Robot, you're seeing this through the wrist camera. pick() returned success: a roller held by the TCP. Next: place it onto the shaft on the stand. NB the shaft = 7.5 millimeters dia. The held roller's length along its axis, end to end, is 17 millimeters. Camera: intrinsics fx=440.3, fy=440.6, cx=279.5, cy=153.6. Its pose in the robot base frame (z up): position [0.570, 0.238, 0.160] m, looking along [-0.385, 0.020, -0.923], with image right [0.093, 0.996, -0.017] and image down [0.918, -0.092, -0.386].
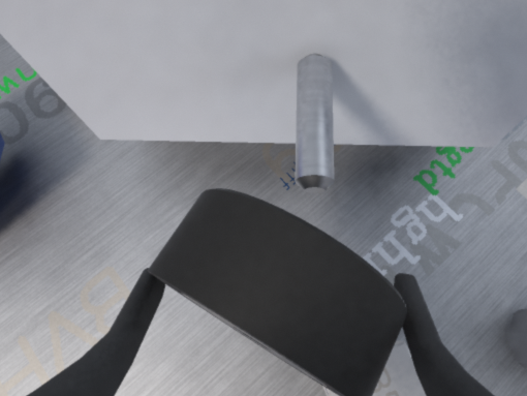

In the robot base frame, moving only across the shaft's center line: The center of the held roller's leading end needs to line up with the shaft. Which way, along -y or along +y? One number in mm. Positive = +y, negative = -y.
2.7

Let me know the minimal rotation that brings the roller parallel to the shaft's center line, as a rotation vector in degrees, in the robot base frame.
[0, 3, 28]

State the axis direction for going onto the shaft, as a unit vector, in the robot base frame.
[-0.99, 0.12, 0.00]

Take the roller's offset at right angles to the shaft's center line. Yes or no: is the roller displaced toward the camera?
No

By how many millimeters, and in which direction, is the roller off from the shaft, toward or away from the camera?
4.2 mm away from the camera

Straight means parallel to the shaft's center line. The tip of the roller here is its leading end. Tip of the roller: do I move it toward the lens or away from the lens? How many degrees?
Toward the lens, 5°

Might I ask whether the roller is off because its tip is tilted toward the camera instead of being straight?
No

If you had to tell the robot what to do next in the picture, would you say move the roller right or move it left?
I'd say move it right.

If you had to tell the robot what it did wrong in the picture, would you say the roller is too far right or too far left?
I'd say it's too far left.

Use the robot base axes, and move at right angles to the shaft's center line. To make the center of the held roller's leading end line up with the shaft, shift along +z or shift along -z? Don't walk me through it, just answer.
+z

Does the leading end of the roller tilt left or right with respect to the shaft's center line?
Right

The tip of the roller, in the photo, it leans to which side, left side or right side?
right

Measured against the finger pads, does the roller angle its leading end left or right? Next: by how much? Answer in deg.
Right, 28°

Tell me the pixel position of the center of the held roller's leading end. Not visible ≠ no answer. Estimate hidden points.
(299, 253)

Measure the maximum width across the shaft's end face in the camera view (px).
20 px

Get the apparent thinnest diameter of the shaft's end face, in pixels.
6 px

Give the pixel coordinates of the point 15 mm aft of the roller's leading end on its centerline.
(257, 326)

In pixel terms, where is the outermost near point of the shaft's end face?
(314, 187)

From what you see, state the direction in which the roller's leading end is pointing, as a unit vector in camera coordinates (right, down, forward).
[0.50, -0.78, 0.38]

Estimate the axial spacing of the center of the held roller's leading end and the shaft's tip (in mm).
11.2 mm

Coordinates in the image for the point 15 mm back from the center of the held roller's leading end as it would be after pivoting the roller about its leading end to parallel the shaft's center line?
(298, 339)

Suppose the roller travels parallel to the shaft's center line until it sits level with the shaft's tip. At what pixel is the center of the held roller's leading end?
(299, 196)
